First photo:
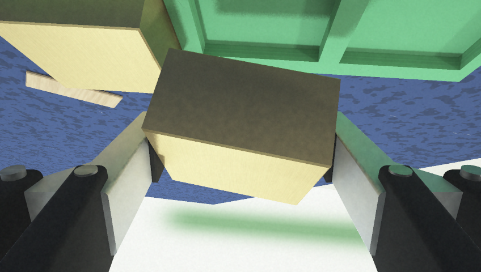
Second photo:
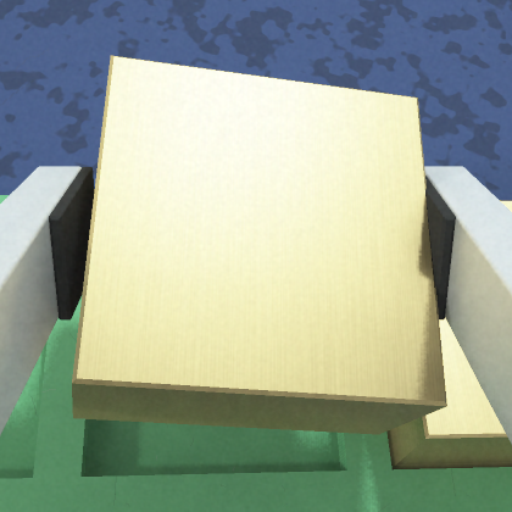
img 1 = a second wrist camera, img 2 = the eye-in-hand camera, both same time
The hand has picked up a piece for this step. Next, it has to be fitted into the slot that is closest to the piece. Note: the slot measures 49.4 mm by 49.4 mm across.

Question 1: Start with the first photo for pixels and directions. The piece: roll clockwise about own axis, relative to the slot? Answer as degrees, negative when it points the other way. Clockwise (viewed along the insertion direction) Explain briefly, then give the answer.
Across its leading end, its midline runs from (182, 89) to (318, 115)
Matched to the slot, that would run from (183, 91) to (319, 114)
So it's rolled about 3° clockwise
Answer: 3
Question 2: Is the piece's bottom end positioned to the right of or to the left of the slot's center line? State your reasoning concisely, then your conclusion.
Leading end at (249, 102), slot at (261, 25)
Gap along the axis ≈ 30.3 mm
Pushed straight in, it lands at (256, 24)
Its miss has a component of 5.3 px to the left
Scale that way ≈ 2.77 px/mm
Offset = 5.3 / 2.77 = 1.9 mm
Answer: Left
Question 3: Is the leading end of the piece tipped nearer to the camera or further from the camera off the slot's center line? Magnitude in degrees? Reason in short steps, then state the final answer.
Leading end at (249, 102)
20 mm back along its center line: (237, 157)
If it were straight, that would be at (244, 160)
The difference has a component of 1.5 px nearer to the camera
At about 0.67 px/mm, that's 1.5 / 0.67 = 2.2 mm
Its back end leans asin(2.2 / 20) = 6° that way, so its leading end points further from the camera
Answer: Further, 6 degrees
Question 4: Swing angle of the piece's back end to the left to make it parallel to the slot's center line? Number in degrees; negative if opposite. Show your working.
Leading end at (249, 102)
20 mm back along its center line: (237, 157)
If it were straight, that would be at (244, 160)
The difference has a component of 7.3 px to the left
At about 3.16 px/mm, that's 7.3 / 3.16 = 2.3 mm
Its back end leans asin(2.3 / 20) = 7° that way, so its leading end points to the right
Answer: -7
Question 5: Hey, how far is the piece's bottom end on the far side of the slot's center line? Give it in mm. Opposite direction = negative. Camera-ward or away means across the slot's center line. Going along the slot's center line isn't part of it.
0.0
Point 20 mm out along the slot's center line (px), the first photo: (257, 75)
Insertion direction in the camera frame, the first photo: [0.09, -0.95, 0.28]
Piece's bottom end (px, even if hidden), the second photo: (234, 281)
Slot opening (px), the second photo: (214, 347)
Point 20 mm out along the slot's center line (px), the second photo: (219, 306)
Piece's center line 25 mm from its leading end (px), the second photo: (268, 221)
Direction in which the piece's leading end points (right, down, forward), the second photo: [-0.20, 0.41, 0.89]
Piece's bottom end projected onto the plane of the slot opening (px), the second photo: (223, 347)
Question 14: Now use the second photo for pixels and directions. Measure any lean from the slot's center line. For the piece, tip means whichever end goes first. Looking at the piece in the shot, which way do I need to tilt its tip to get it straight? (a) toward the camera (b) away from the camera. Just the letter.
a
